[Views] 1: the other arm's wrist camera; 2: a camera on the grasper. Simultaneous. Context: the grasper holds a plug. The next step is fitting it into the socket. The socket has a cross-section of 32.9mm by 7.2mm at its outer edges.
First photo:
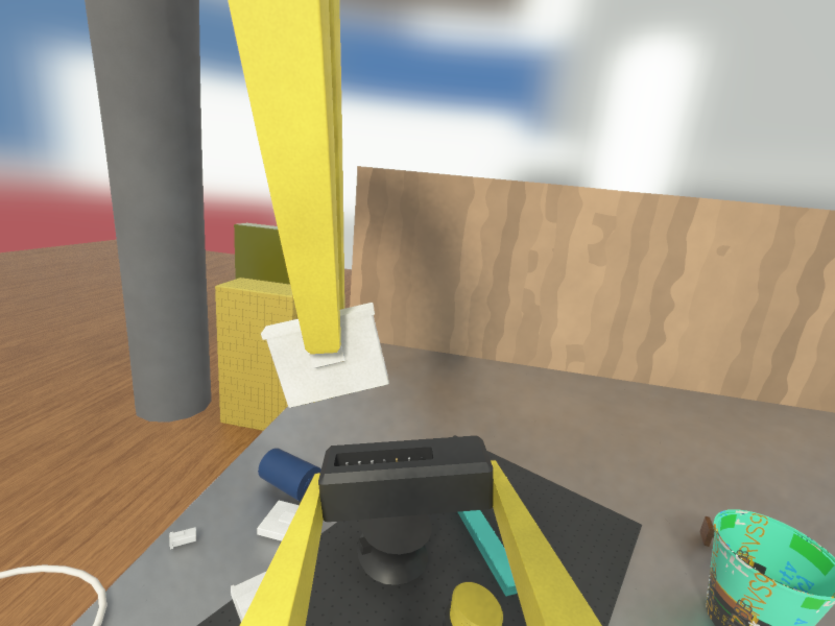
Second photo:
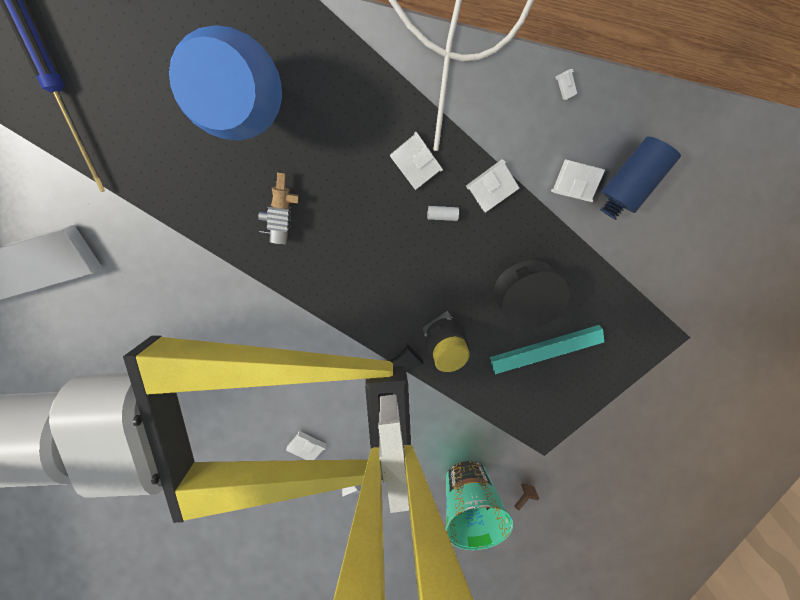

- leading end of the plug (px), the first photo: [339, 391]
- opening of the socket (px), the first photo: [384, 456]
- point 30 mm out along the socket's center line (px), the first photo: [378, 374]
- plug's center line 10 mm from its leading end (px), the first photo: [331, 364]
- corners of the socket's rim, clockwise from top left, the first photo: [336, 453], [431, 446], [433, 459], [333, 466]
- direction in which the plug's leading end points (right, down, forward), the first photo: [0.19, 0.93, 0.30]
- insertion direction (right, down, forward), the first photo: [0.04, 0.96, 0.28]
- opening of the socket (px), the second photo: [387, 423]
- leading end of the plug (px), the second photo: [392, 431]
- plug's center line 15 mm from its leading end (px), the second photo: [393, 451]
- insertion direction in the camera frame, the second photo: [-0.06, -0.33, 0.94]
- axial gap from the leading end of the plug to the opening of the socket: 24 mm
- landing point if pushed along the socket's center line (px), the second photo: [390, 399]
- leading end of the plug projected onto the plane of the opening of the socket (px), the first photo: [346, 455]

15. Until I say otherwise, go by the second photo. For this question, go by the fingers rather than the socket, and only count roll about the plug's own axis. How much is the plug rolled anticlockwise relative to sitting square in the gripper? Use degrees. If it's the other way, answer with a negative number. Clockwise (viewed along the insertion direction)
4

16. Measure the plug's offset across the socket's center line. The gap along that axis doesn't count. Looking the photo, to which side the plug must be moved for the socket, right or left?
Left

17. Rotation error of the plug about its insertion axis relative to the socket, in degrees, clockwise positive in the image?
-4

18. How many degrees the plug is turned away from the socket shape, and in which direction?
4° counterclockwise

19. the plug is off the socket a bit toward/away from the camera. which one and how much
toward, 13 mm

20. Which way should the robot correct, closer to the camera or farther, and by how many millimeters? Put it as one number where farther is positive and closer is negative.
+13 mm

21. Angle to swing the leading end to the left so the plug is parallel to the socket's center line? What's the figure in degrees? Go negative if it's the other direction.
1

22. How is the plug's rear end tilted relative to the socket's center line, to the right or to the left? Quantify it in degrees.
1° left

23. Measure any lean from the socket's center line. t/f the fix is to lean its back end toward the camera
false

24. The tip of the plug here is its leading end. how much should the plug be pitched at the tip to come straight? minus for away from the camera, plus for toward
+9°

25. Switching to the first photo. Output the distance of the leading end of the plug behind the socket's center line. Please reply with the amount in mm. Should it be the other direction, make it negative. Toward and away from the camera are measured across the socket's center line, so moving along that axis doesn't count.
3

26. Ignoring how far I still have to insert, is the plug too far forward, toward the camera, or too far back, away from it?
It's too far back.
